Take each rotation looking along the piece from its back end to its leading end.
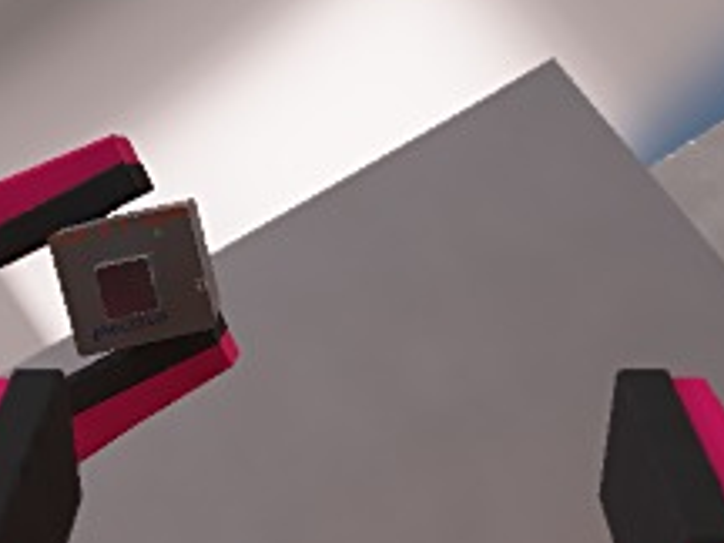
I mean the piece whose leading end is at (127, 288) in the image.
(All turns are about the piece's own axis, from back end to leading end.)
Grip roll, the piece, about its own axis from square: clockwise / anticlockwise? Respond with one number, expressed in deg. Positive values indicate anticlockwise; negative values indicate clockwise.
14
